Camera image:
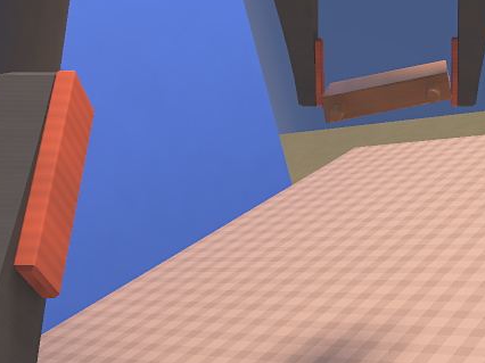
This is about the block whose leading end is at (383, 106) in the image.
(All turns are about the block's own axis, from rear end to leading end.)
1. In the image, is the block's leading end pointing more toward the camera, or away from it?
toward
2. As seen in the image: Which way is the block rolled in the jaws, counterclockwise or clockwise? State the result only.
counterclockwise
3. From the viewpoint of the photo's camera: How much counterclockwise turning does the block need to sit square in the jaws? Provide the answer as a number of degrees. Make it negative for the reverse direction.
-11
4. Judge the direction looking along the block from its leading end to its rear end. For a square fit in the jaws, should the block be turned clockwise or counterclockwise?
clockwise
